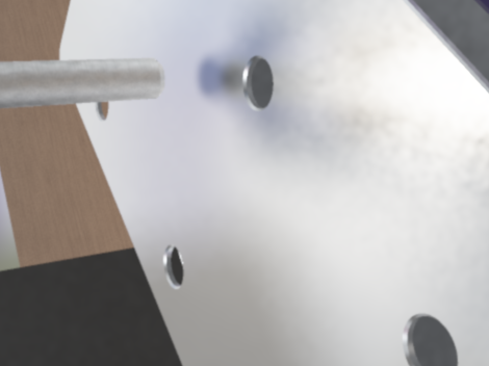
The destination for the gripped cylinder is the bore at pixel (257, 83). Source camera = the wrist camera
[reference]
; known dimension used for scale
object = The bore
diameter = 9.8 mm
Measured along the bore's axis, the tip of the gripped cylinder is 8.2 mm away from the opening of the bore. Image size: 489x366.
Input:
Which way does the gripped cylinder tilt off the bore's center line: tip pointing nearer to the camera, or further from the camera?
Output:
nearer
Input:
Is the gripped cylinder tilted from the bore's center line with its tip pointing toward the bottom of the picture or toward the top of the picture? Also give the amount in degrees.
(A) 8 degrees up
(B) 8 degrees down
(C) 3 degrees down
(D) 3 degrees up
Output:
D
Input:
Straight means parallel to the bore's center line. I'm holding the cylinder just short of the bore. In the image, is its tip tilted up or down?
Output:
Up
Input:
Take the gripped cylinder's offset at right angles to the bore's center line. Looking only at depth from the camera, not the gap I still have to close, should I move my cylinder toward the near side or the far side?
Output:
Toward the near side.
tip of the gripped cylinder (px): (160, 77)
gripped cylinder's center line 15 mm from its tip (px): (86, 81)
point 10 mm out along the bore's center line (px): (210, 83)
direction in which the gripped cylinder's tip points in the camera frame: [0.83, -0.09, 0.55]
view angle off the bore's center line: 57 degrees
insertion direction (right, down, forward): [0.75, -0.05, 0.65]
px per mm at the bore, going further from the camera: 2.8
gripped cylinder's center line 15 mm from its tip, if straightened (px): (88, 77)
